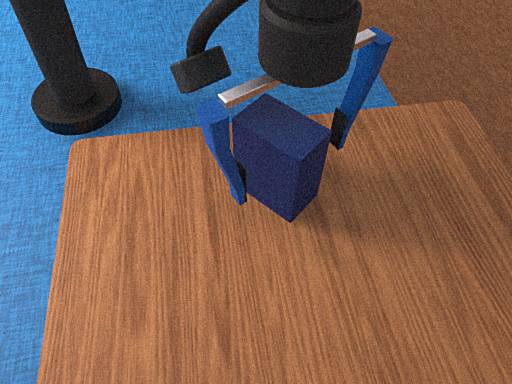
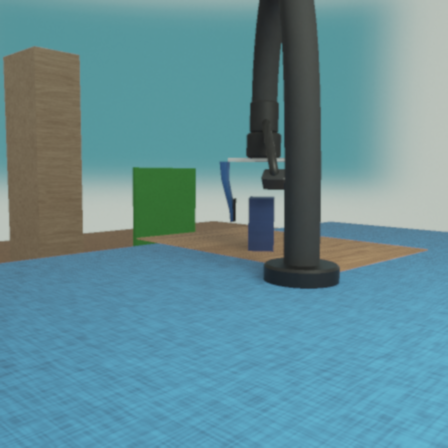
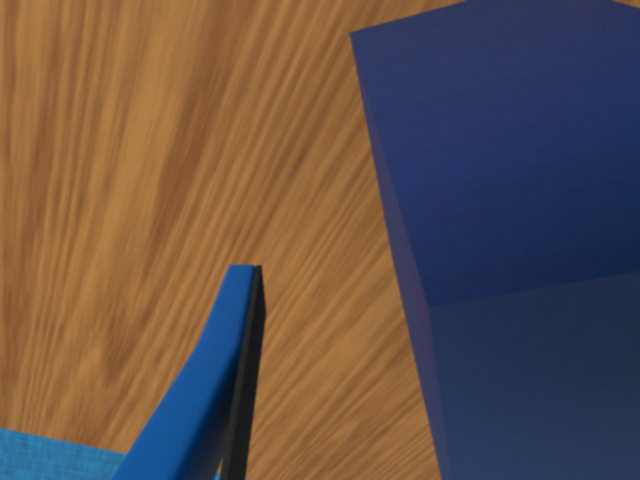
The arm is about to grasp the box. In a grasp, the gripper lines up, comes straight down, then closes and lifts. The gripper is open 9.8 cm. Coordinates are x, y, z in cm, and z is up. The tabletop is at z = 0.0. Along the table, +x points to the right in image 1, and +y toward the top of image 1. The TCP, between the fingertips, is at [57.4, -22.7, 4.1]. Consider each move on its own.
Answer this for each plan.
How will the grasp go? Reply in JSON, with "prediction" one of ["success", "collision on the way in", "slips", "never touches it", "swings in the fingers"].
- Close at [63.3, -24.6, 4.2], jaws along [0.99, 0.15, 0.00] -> {"prediction": "collision on the way in"}
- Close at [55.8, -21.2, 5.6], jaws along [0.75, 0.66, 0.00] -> {"prediction": "success"}
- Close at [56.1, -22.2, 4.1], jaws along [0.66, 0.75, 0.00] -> {"prediction": "success"}
